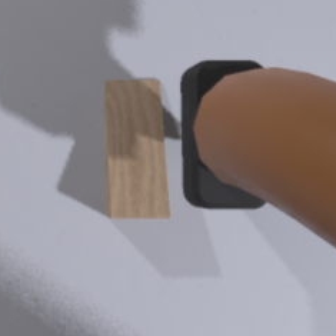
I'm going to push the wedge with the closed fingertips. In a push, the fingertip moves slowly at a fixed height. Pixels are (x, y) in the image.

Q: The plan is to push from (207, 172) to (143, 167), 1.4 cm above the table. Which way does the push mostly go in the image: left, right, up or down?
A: left

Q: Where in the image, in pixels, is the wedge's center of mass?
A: (135, 166)

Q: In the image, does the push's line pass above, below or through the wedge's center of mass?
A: Through it

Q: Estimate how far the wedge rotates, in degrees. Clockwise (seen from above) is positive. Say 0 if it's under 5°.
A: 0
